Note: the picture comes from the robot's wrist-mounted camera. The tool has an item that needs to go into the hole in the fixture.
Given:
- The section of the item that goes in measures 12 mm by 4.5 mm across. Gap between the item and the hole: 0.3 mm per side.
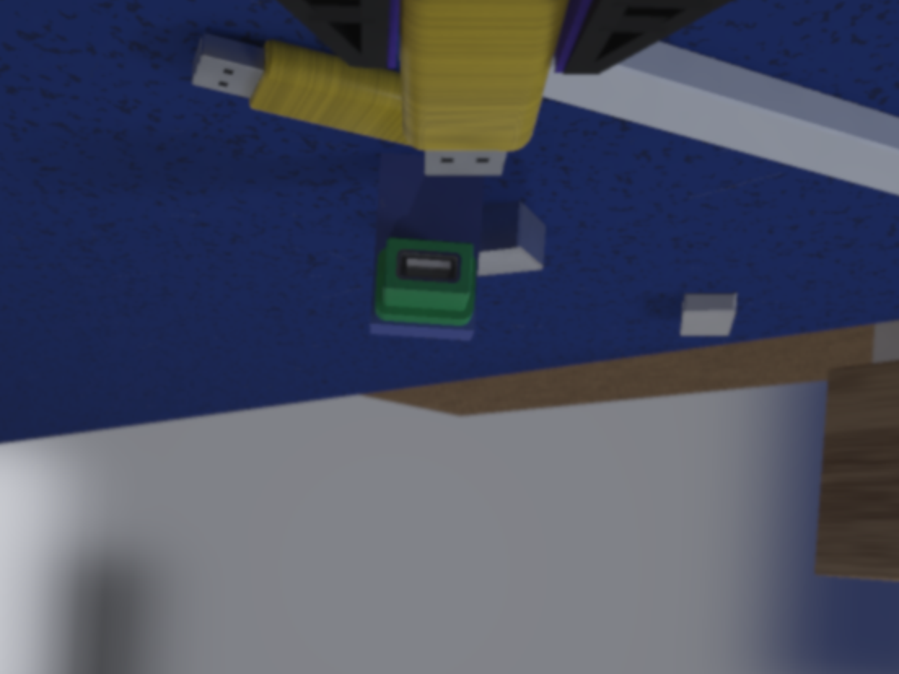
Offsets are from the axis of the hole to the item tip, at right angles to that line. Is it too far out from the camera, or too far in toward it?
Too far in toward the camera, 2 mm.
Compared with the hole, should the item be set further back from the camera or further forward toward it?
Further back
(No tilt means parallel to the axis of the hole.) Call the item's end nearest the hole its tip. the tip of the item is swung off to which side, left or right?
right
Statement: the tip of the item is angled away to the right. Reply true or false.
true
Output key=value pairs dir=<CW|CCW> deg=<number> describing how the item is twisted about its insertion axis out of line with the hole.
dir=CCW deg=3
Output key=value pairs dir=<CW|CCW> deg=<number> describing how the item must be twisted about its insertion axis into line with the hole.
dir=CW deg=3
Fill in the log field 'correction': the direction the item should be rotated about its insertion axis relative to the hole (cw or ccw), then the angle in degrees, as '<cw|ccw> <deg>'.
cw 3
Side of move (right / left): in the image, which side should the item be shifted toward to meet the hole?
Left
